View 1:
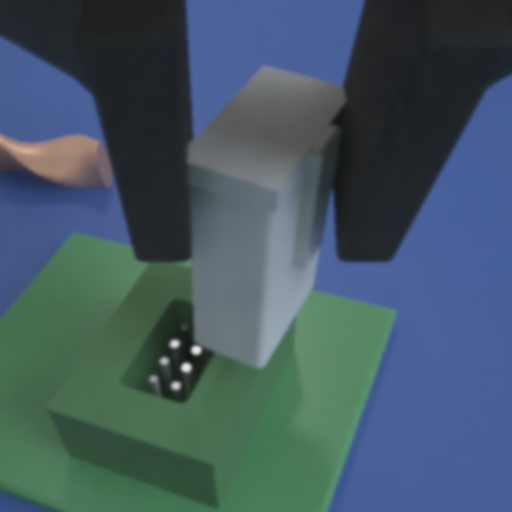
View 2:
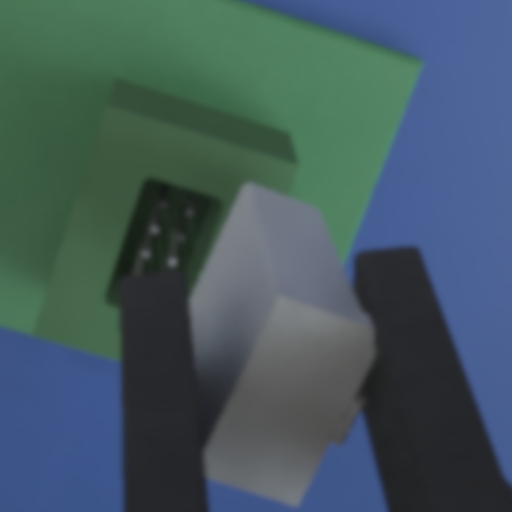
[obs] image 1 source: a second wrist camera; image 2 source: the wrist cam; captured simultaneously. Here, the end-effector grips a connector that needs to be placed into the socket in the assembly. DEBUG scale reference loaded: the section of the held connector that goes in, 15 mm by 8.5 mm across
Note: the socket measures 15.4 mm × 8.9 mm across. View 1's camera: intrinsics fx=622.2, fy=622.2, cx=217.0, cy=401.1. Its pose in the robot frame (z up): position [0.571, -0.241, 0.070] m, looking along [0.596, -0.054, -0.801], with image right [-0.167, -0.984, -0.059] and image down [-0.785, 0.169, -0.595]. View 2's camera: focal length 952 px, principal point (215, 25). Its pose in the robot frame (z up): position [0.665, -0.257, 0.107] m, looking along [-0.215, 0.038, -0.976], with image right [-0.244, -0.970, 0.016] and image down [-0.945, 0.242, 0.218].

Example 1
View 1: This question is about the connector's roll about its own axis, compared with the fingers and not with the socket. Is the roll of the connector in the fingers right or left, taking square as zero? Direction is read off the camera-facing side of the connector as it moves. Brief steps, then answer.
Across its tip, its midline runs from (223, 300) to (289, 325)
Square in the fingers, that would run from (219, 312) to (292, 312)
So it's rolled about 28° left
So: Left

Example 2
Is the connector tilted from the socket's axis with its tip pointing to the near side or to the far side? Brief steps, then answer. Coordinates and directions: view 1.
If it were straight, the connector would be seen about 45° from end-on
It's seen about 43° from end-on
Its tail end leans 45 - 43 = 2° to the near side, so its tip points to the far side
So: Far side

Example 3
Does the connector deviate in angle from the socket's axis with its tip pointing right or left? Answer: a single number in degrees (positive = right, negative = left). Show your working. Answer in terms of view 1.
Tip at (256, 312)
20 mm back along its center line: (267, 158)
If it were straight, that would be at (254, 155)
The difference has a component of 12.6 px right
At about 11.15 px/mm, that's 12.6 / 11.15 = 1.1 mm
Its tail end leans asin(1.1 / 20) = 3° that way, so its tip points left
So: -3

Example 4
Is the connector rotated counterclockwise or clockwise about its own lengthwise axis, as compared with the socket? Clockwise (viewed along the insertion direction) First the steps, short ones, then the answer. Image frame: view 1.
Across its tip, its midline runs from (223, 300) to (289, 325)
Matched to the socket, that would run from (222, 302) to (290, 323)
So it's rolled about 5° clockwise
So: Clockwise

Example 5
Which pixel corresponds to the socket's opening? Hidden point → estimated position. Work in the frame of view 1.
(179, 347)

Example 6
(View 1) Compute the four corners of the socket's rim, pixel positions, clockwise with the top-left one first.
(173, 297), (236, 313), (185, 405), (117, 384)

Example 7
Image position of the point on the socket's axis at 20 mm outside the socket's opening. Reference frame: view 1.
(156, 208)

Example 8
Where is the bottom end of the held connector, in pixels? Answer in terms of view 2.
(253, 258)

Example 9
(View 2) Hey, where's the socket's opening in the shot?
(162, 252)

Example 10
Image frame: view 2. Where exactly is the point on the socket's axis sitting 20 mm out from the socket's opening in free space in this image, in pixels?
(154, 358)

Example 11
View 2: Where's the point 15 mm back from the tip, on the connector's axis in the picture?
(273, 342)

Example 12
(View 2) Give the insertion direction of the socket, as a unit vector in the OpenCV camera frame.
[-0.02, -0.22, 0.98]

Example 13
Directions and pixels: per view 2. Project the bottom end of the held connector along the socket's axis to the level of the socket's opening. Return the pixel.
(251, 238)

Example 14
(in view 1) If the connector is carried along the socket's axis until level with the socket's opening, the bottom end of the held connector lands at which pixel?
(256, 339)

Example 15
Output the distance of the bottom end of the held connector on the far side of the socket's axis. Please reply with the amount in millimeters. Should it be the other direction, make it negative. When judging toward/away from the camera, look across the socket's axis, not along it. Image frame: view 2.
-1.4

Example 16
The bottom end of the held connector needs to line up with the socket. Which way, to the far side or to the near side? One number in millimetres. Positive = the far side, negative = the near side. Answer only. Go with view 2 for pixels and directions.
1.4
